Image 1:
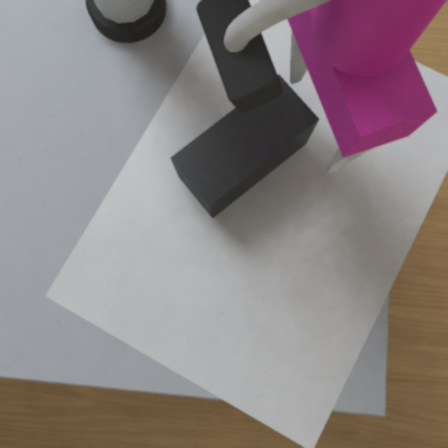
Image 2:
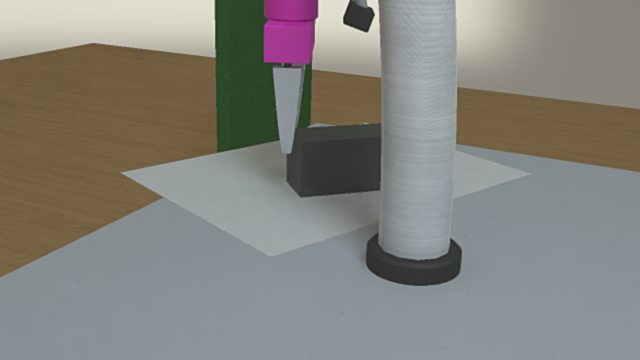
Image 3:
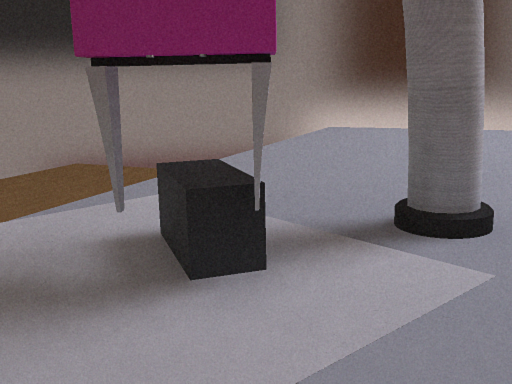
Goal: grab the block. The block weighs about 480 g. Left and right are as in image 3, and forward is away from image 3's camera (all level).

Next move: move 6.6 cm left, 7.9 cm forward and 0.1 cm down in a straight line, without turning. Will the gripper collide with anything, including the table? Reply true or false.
true
